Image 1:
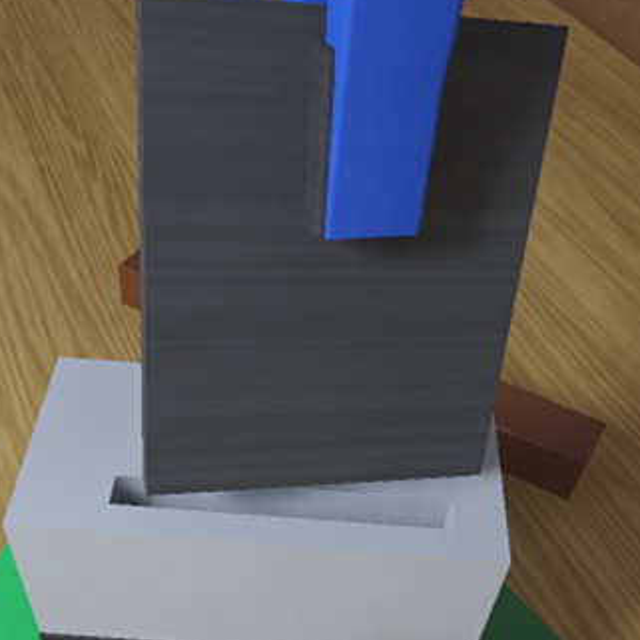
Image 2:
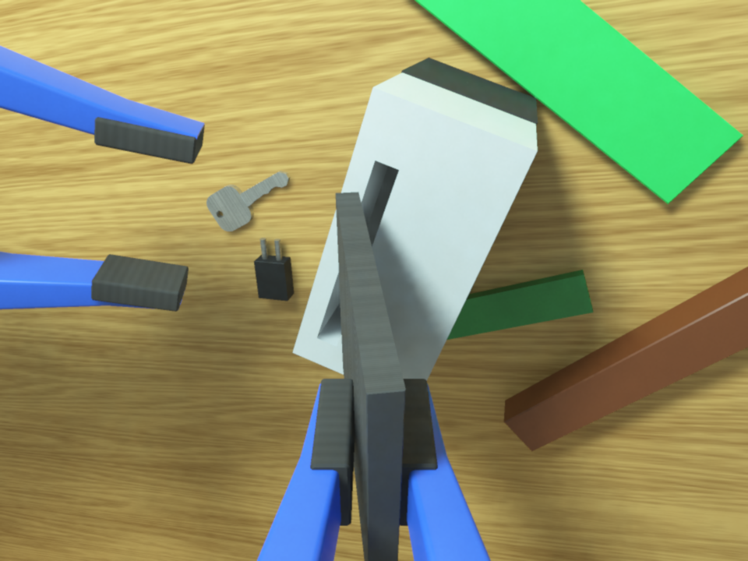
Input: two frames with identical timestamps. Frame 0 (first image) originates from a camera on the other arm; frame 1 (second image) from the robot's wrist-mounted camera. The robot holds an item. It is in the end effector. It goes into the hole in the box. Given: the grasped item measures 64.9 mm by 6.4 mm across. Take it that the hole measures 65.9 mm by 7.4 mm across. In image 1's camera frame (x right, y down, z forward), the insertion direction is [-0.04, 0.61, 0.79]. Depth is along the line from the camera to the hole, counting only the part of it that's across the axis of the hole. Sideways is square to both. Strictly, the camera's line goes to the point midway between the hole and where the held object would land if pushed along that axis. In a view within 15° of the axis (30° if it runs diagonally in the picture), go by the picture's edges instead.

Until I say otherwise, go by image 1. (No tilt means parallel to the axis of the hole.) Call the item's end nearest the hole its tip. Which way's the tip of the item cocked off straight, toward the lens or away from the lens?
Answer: Toward
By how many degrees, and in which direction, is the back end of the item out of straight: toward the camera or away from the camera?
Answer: 23°, away from the camera
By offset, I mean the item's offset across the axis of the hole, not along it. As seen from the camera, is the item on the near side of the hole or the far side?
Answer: far
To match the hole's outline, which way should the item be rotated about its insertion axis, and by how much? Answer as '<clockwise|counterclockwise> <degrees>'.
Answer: clockwise 18
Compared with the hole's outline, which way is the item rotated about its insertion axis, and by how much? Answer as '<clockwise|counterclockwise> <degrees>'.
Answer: counterclockwise 18
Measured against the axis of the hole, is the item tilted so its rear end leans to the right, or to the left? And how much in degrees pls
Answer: 0°
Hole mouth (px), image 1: (282, 502)
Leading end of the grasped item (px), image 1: (317, 478)
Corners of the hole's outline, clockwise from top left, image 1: (115, 475), (452, 499), (454, 529), (108, 504)
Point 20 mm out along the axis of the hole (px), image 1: (286, 428)
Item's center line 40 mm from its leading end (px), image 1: (338, 262)
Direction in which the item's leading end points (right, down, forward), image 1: [-0.07, 0.87, 0.49]
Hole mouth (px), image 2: (354, 262)
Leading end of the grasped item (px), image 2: (349, 288)
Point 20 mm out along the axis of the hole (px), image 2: (334, 290)
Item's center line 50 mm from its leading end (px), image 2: (368, 409)
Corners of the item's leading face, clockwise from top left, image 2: (335, 192), (358, 191), (361, 365), (342, 367)
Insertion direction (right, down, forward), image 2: [0.25, -0.43, 0.87]
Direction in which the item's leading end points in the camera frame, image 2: [-0.12, -0.55, 0.82]
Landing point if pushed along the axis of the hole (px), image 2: (354, 281)
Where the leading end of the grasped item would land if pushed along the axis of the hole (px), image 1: (315, 495)
